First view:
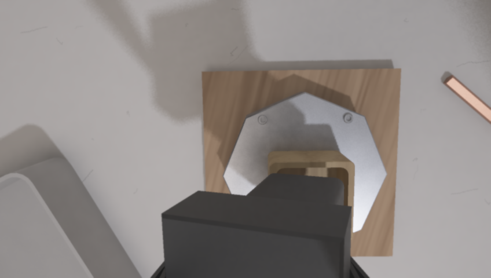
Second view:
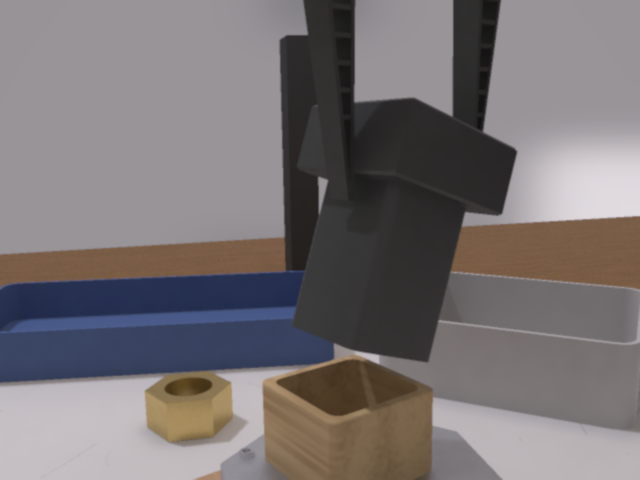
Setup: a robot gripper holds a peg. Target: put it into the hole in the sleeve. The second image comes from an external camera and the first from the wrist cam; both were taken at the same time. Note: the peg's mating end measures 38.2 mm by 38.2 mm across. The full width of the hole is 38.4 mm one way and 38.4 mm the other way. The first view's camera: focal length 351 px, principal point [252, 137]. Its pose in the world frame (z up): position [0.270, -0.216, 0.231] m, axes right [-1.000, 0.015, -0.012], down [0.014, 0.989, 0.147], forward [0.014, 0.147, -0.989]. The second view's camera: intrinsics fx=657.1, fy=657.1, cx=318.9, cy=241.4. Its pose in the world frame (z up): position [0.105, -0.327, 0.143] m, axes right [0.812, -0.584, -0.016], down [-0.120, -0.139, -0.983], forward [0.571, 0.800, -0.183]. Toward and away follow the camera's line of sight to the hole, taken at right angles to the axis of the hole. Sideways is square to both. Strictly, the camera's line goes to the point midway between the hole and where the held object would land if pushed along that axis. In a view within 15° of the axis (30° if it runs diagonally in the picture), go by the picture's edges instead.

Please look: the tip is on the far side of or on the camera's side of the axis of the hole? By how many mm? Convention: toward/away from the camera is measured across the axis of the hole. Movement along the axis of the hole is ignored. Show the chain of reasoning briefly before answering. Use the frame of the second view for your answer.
The second view: tip at [359, 343], hole at [345, 384]
The first view: tip at [303, 212], hole at [311, 202]
Let g be the gap along the axis, d the offset away from the second view's camera, and s the offset to the right in the second view
s ≈ 4.7 mm
In the second view it looks 14.3 mm out along the axis: 0.92 g + 0.39 d = 14.3
In the first view it looks -5.7 mm across the axis (right is positive): -0.89 d - 0.45 s = -5.7
Solving: g = 13.8 mm, d = 4.0 mm
Answer: 4.0 mm to the far side
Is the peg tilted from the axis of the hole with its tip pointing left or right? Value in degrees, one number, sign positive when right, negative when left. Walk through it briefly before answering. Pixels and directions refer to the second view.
Tip at [359, 343]
50 mm back along its center line: [392, 208]
If it were straight, that would be at [358, 204]
The difference has a component of 35.6 px right
At about 2.85 px/mm, that's 35.6 / 2.85 = 12.5 mm
Its tail end leans asin(12.5 / 50) = 14° that way, so its tip points left
Answer: -14
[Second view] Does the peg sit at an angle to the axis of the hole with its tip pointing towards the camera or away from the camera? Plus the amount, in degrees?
13° towards
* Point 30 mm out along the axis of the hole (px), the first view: [322, 224]
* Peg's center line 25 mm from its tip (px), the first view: [291, 233]
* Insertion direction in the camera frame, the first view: [0.01, -0.15, 0.99]
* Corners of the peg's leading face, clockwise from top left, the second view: [286, 324], [363, 337], [433, 363], [352, 351]
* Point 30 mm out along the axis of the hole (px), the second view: [345, 303]
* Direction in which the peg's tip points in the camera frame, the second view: [-0.24, 0.97, -0.03]
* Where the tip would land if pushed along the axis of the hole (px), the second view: [359, 380]
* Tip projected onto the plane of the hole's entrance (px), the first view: [300, 203]
